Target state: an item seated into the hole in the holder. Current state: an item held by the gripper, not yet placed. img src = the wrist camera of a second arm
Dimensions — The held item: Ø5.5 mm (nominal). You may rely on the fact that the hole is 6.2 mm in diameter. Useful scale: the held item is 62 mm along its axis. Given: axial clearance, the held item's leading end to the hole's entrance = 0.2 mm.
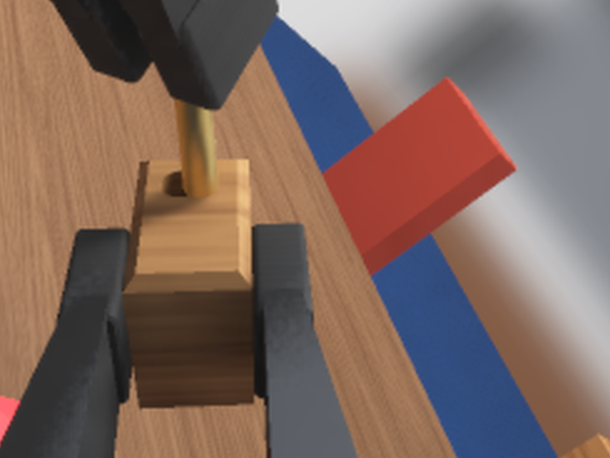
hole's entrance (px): [180, 183]
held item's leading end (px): [201, 189]
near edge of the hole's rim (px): [181, 197]
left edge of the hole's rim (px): [161, 185]
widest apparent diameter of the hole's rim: 39 px
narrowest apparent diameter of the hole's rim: 26 px
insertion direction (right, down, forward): [-0.01, 0.82, 0.57]
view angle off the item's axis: 49°
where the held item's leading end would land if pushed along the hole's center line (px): [201, 190]
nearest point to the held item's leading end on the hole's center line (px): [180, 182]
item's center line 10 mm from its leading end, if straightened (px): [198, 140]
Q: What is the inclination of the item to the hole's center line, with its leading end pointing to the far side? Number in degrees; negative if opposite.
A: -2
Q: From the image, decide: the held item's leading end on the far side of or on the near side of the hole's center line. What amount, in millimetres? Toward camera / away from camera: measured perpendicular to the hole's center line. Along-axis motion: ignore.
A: 1.9 mm to the near side
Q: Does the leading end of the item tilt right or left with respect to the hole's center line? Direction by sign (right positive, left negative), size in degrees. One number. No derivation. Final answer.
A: 1
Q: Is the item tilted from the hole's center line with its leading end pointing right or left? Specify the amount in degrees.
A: 1° right
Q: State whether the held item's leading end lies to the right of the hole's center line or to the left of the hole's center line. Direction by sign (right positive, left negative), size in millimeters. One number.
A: 3.2
